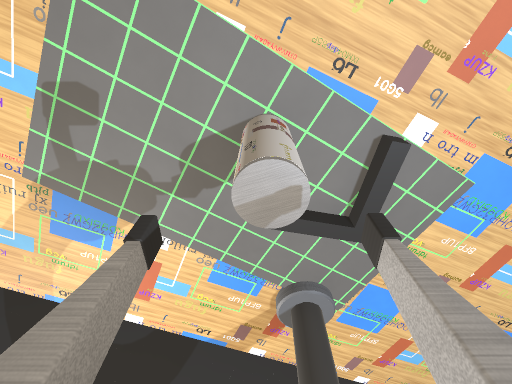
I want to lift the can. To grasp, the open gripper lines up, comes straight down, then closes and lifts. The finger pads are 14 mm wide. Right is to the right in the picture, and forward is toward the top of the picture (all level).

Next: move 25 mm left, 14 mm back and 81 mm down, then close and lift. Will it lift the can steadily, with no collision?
No

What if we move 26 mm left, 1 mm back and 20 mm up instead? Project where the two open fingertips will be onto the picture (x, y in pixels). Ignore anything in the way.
(83, 260) and (315, 259)

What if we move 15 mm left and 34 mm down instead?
(153, 194) and (316, 193)

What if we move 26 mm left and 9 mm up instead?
(96, 241) and (311, 239)

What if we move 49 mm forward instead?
(139, 126) and (386, 122)

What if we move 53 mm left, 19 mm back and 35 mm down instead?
(100, 220) and (252, 219)

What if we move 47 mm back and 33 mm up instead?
(154, 360) and (368, 360)
